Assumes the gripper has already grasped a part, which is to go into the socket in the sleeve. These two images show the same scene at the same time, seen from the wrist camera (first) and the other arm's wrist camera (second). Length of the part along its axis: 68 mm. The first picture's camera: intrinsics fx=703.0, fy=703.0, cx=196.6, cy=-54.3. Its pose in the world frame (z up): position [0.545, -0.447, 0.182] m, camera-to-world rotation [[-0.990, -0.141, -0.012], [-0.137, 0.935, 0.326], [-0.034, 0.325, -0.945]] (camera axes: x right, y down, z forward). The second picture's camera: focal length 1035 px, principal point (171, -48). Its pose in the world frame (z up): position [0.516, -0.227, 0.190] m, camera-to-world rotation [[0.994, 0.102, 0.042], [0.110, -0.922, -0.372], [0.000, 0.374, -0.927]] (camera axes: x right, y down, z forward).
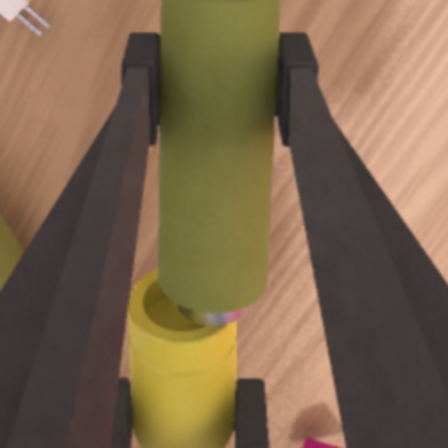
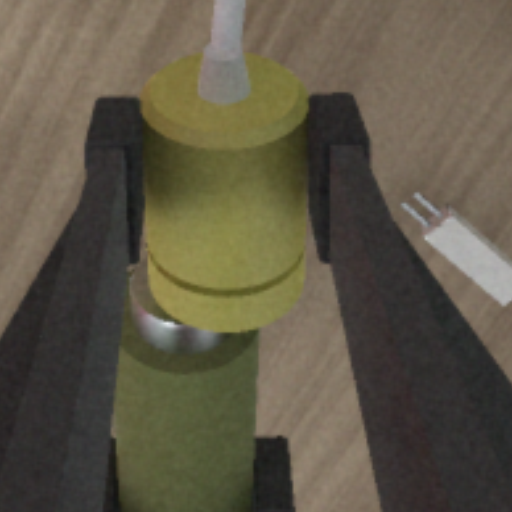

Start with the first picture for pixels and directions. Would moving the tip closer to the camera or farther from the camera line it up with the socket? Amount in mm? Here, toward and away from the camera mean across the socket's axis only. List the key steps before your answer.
The first picture: tip at (211, 299), socket at (182, 300)
The second picture: tip at (184, 282), socket at (226, 275)
Let g be the gap along the axis, d the offset away from the first picture's camera, and s the offset to the right in the first picture
s ≈ 6.2 mm
In the first picture it looks 0.1 mm out along the axis: 0.74 g + 0.67 d - 0.02 s = 0.1
In the second picture it looks 1.0 mm out along the axis: 0.73 g - 0.68 d = 1.0
Solving: g = 0.8 mm, d = -0.6 mm
Answer: Farther, 0.6 mm

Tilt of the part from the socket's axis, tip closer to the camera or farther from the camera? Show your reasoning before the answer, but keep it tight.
Tip at (211, 299)
50 mm back along its center line: (218, 74)
If it were straight, that would be at (212, 82)
The difference has a component of 8.4 px farther from the camera
At about 2.3 px/mm, that's 8.4 / 2.3 = 3.7 mm
Its rear end leans asin(3.7 / 50) = 4° that way, so its tip points closer to the camera
Answer: Closer

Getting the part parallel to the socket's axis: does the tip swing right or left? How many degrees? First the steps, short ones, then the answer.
Tip at (211, 299)
50 mm back along its center line: (218, 74)
If it were straight, that would be at (212, 82)
The difference has a component of 6.3 px right
At about 5.14 px/mm, that's 6.3 / 5.14 = 1.2 mm
Its rear end leans asin(1.2 / 50) = 1° that way, so its tip points left
Answer: Right, 1°
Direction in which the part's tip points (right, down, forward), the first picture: [-0.02, 0.98, 0.19]
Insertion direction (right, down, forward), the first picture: [0.00, 0.96, 0.26]
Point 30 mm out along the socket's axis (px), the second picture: (227, 418)
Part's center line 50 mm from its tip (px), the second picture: (185, 487)
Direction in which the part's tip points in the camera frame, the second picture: [-0.01, -0.87, -0.50]
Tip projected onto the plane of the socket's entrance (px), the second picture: (184, 278)
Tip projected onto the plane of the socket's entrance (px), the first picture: (211, 302)

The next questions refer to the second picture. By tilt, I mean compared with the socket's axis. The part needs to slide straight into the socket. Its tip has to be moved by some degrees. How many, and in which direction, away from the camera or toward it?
4 degrees, away from the camera.

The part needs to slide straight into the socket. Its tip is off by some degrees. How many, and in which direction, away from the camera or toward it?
4 degrees, toward the camera.

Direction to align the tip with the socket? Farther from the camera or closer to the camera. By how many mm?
Farther, 0.5 mm

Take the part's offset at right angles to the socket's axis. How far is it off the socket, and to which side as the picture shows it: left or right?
6.2 mm to the left

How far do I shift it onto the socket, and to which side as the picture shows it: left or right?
6.2 mm to the right

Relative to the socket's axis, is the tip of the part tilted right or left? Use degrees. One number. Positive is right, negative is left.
1

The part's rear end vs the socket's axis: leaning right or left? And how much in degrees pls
Left, 1°
